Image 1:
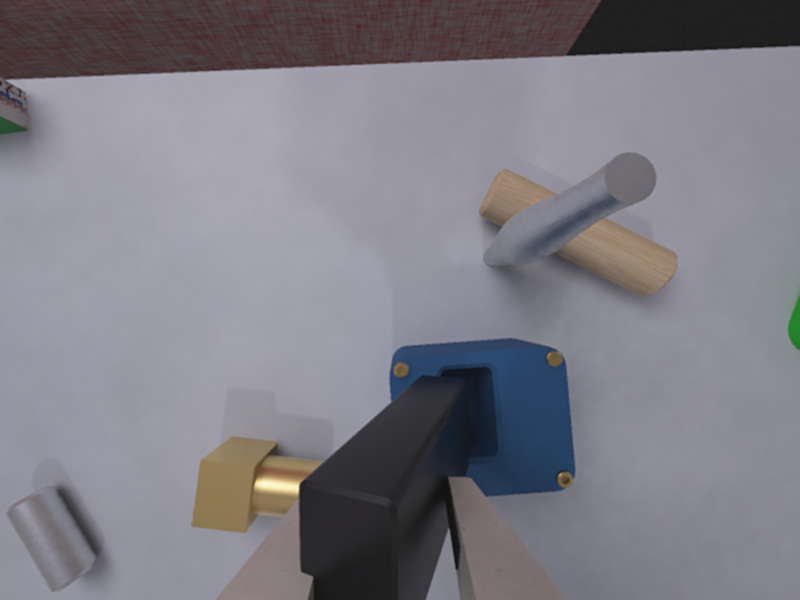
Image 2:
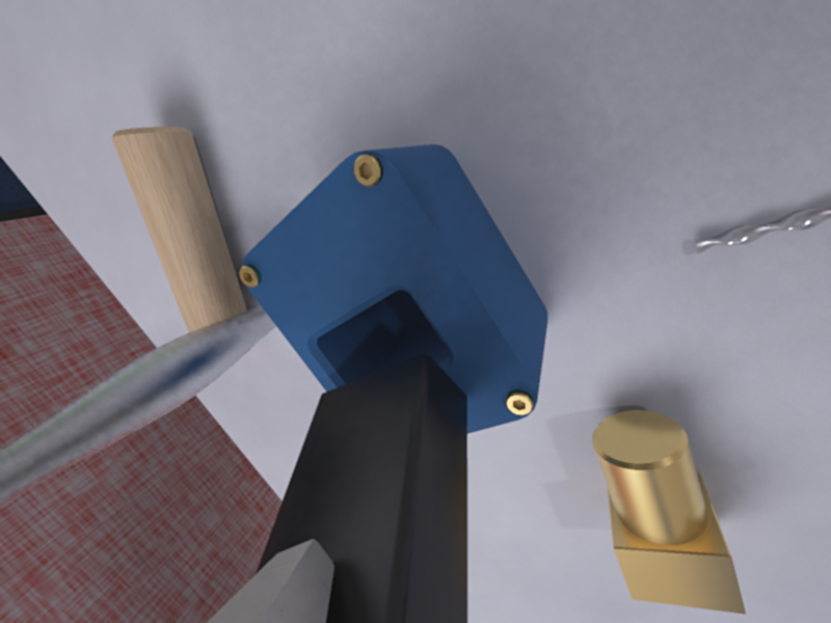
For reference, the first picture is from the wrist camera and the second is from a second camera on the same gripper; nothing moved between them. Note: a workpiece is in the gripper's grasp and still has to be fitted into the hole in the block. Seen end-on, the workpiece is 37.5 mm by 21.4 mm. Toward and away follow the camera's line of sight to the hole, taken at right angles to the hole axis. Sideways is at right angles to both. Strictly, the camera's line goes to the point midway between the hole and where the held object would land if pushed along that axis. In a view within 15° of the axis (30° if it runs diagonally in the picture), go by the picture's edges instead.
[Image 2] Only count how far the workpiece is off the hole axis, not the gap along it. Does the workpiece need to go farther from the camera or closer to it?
Closer to the camera, by 4.0 mm.

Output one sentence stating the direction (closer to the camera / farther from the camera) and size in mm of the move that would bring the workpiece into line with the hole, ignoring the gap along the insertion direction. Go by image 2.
Move it 4.0 mm closer to the camera.

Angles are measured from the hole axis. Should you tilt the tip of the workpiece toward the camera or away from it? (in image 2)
away

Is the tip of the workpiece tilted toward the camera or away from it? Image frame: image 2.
toward

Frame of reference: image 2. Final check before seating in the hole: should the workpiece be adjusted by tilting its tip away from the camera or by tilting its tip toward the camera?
It should be adjusted by tilting its tip 5° away from the camera.

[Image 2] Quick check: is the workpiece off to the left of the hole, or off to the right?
It's off to the right.

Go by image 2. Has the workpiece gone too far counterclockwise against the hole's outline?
No

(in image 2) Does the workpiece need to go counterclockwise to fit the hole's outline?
Yes

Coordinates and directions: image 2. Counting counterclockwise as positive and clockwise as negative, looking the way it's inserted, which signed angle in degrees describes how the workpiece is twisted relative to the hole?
-5°

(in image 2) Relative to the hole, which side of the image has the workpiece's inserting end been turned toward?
Left

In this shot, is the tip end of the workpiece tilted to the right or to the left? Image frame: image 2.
It's tilted to the left.

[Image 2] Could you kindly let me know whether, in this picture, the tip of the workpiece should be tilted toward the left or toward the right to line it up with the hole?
The tip should be tilted toward the right.
